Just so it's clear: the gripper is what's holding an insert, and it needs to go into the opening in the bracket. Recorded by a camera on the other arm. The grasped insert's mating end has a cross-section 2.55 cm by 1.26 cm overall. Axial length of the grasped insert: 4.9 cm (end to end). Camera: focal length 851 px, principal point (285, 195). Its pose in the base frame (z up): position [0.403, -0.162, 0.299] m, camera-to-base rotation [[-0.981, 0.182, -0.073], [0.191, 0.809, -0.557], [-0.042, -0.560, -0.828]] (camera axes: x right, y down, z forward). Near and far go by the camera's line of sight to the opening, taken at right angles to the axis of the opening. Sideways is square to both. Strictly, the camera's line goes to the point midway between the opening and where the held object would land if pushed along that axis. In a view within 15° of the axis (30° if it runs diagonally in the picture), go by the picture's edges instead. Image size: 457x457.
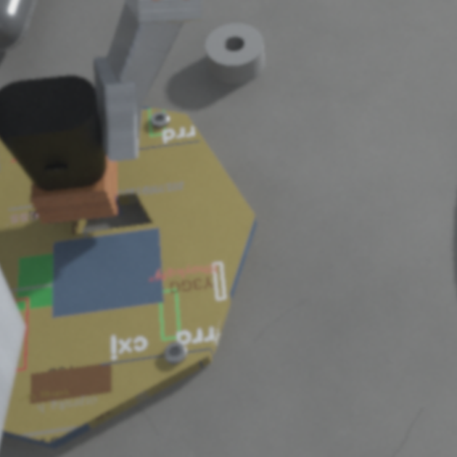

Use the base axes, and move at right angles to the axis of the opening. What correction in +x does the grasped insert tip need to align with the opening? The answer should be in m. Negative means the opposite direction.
-0.008
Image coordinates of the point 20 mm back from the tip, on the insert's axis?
(69, 167)
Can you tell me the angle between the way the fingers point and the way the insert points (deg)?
28
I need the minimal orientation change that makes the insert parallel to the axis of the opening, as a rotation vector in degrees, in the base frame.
[0, 0, 0]
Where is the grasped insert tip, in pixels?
(84, 204)
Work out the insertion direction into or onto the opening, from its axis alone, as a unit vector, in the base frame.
[0.00, 0.00, -1.00]
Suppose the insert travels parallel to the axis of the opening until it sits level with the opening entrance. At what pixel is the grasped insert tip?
(88, 213)
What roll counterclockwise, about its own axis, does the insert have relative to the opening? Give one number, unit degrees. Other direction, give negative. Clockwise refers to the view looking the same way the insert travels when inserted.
-2
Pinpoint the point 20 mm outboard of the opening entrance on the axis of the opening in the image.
(98, 176)
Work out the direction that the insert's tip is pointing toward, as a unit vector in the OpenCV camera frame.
[0.04, 0.56, 0.83]
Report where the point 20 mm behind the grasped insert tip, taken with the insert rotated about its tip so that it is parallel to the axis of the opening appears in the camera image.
(69, 167)
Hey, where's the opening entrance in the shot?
(112, 212)
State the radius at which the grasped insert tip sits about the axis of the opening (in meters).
0.008
